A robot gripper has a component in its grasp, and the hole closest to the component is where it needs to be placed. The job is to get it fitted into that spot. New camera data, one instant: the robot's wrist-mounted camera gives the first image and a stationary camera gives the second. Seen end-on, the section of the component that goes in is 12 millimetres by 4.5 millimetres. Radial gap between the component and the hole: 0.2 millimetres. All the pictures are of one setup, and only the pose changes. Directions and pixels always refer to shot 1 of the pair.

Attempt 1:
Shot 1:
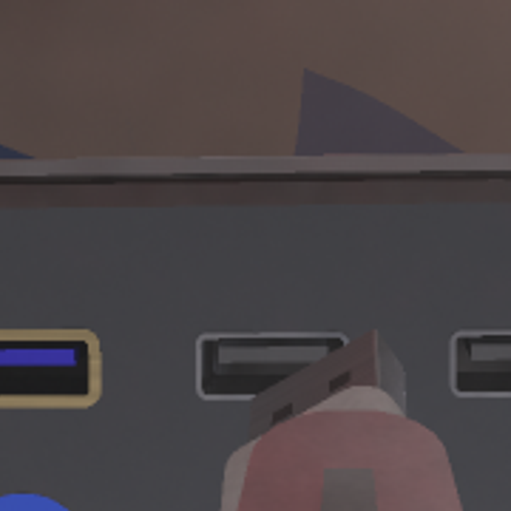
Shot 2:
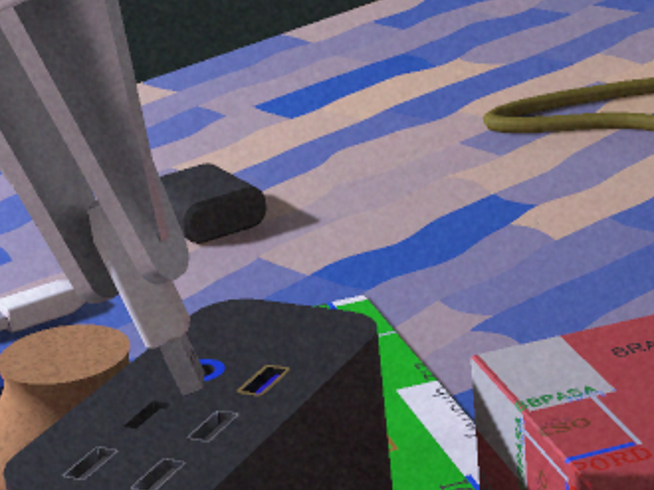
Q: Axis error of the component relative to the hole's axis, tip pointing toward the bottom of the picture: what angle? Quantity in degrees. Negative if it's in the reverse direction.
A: -21
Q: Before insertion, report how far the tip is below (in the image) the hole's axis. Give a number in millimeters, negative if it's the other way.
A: 0
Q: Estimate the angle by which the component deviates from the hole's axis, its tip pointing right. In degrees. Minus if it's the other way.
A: -1
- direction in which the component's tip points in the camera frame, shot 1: [-0.01, -0.45, 0.89]

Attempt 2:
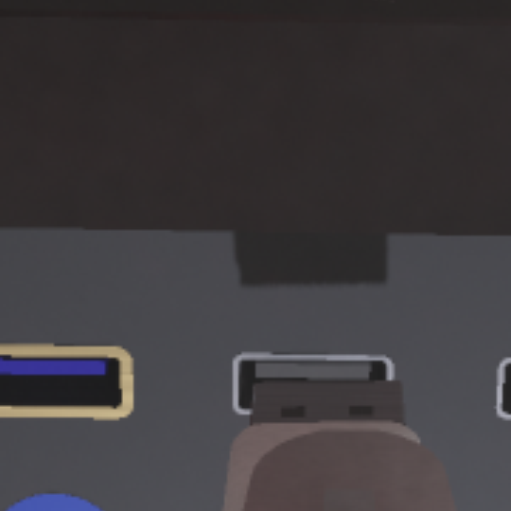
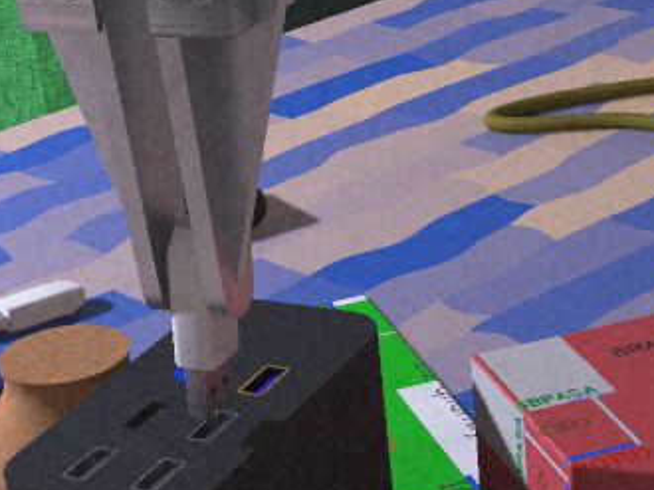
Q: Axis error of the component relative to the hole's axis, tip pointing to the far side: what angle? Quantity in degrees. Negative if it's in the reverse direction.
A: 4
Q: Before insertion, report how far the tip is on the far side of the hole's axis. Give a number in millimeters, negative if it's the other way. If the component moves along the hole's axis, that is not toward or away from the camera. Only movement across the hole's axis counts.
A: -1
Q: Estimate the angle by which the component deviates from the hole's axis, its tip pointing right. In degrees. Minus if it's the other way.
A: 0
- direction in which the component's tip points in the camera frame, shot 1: [-0.01, -0.38, 0.92]

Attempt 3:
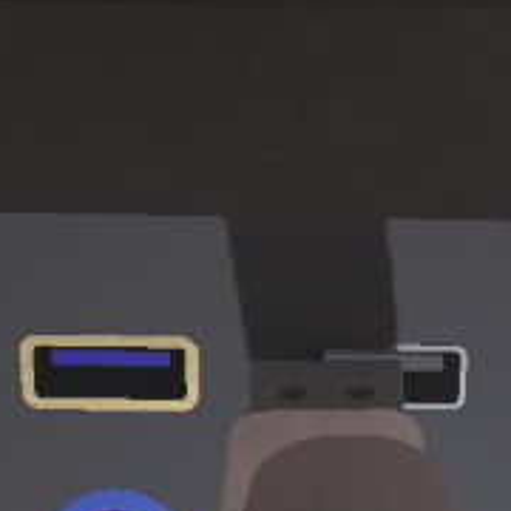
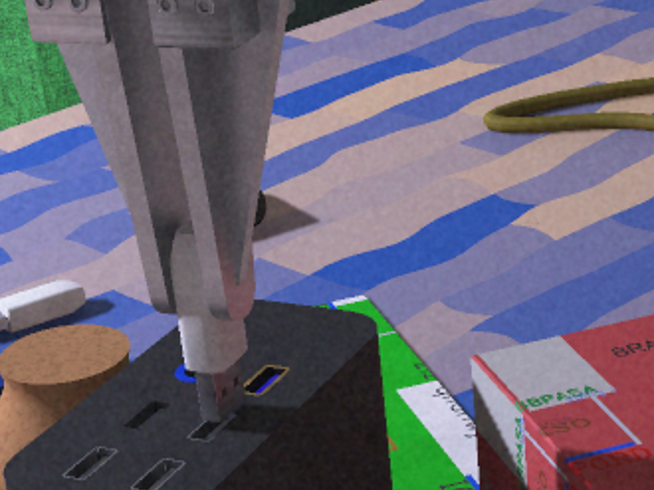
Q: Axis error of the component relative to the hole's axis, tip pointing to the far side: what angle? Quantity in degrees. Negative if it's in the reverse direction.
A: 0
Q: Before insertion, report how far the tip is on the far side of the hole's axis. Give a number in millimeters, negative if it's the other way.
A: 0
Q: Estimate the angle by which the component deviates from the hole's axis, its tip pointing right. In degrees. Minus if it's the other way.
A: 0
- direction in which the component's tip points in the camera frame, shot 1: [-0.01, -0.45, 0.89]

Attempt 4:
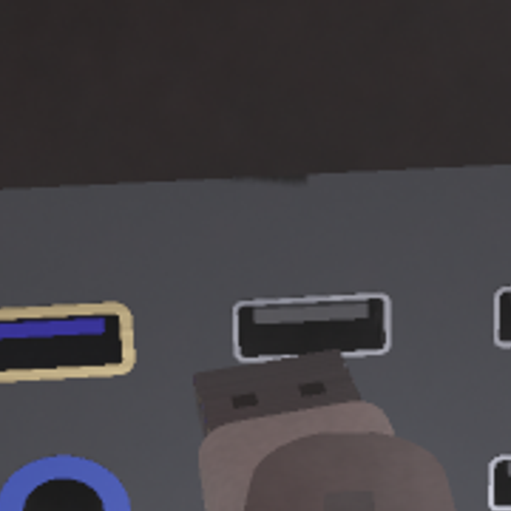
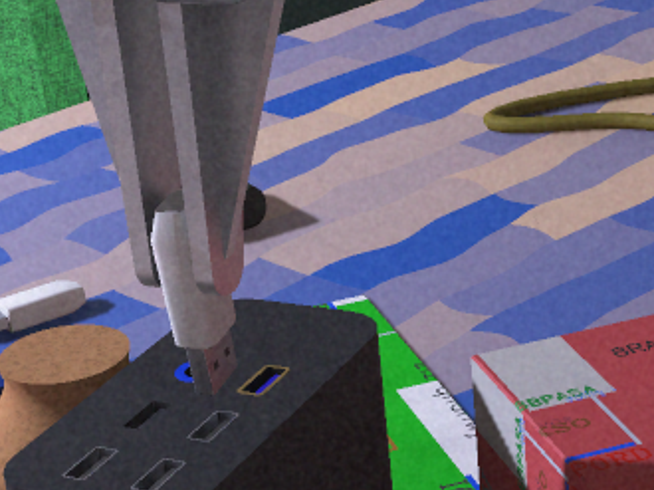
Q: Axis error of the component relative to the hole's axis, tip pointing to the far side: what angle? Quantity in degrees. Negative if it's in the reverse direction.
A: -1
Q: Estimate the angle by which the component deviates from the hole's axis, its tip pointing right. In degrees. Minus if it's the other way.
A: -6
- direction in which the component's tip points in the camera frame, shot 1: [-0.21, -0.45, 0.87]

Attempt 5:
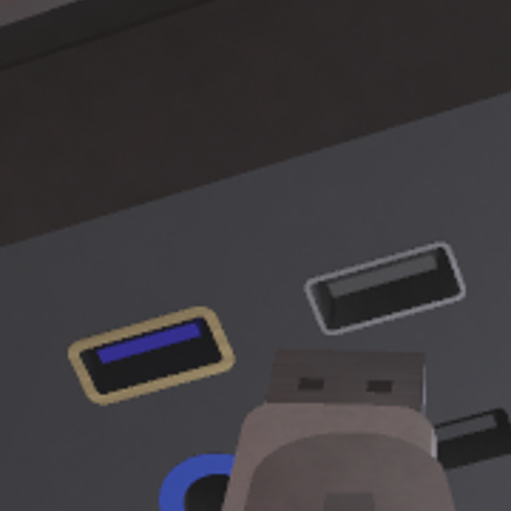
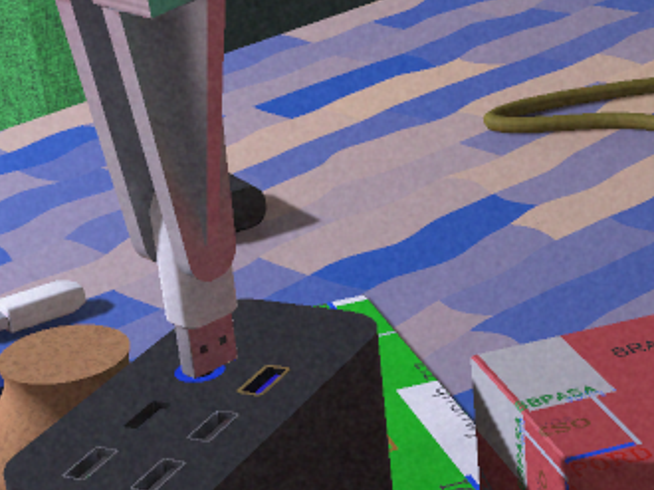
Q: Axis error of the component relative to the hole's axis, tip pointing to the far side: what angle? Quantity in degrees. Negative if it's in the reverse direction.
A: 0
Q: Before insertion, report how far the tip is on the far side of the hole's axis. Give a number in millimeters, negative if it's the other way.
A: 1
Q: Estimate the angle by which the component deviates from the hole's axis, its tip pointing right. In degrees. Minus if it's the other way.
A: 0
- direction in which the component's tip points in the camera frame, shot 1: [0.07, -0.47, 0.88]

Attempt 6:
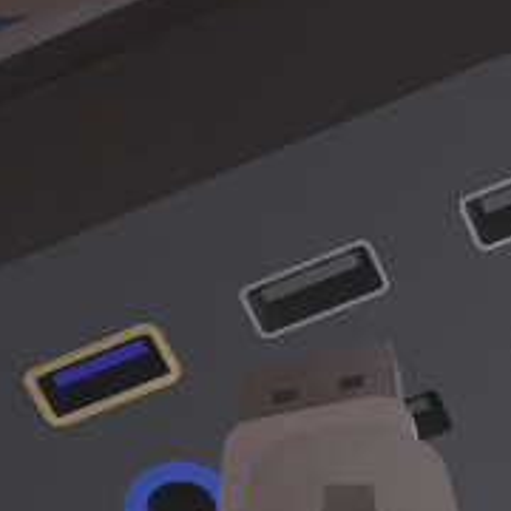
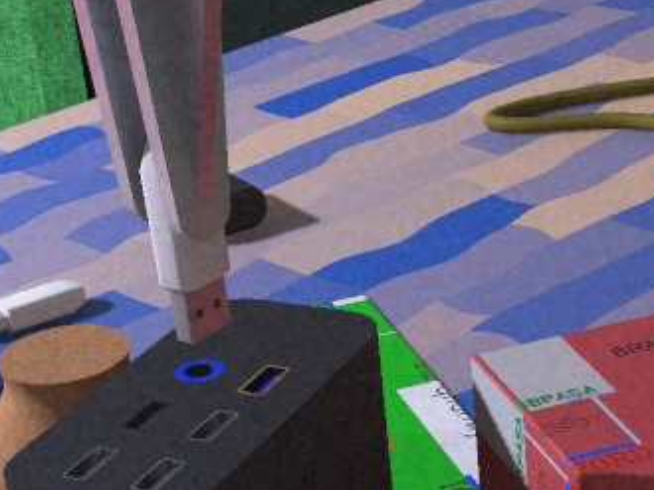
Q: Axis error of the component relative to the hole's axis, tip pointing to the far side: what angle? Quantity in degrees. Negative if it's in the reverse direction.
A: -1
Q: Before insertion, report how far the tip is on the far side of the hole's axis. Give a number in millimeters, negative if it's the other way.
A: -4
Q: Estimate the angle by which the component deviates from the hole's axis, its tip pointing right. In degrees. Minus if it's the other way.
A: -1
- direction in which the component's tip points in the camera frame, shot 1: [-0.02, -0.47, 0.88]
